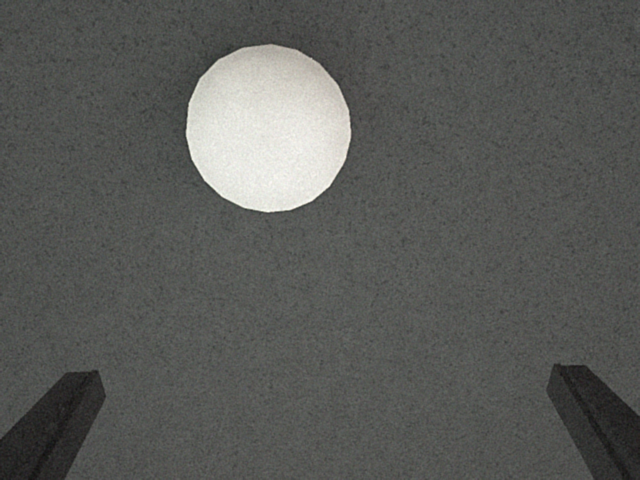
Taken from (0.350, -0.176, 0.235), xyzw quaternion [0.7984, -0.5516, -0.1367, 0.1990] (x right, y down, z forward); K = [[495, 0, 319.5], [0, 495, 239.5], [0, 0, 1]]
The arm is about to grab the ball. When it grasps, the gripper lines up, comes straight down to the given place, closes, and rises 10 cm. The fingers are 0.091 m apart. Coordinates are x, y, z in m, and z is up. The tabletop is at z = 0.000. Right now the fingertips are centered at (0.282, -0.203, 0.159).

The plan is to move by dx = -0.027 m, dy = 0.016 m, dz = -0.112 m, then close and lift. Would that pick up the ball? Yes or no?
No

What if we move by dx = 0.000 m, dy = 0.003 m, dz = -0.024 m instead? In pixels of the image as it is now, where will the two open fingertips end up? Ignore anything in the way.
(129, 309) and (499, 304)

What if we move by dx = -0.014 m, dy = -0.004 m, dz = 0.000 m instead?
(112, 433) and (529, 428)
